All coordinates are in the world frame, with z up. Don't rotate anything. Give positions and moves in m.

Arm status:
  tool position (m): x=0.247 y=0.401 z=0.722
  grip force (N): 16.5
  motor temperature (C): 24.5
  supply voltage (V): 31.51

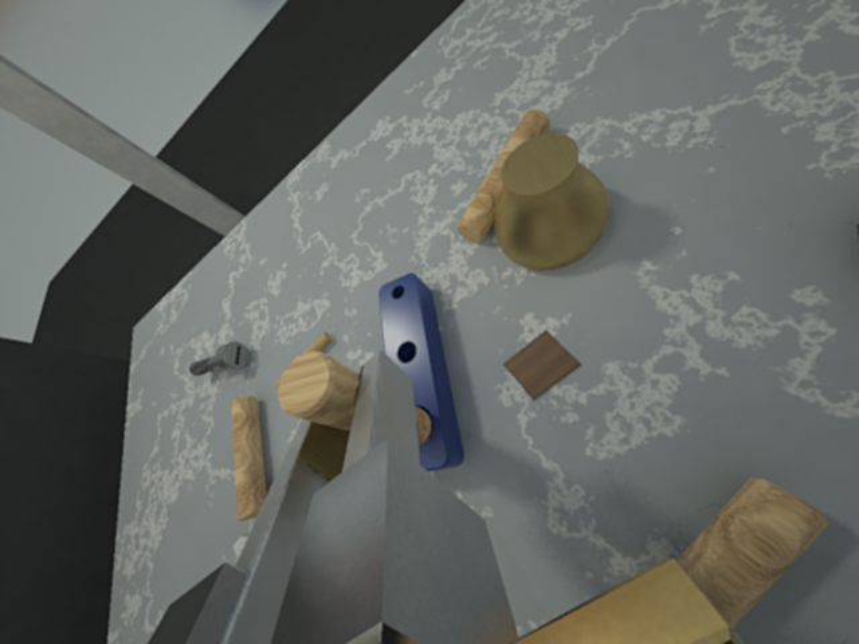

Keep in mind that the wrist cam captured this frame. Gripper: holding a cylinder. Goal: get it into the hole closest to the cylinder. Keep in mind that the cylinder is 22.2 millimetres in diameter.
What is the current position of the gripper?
x=0.247 y=0.401 z=0.722
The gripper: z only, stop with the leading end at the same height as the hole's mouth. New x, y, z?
x=0.247 y=0.401 z=0.718
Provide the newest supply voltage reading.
31.51 V
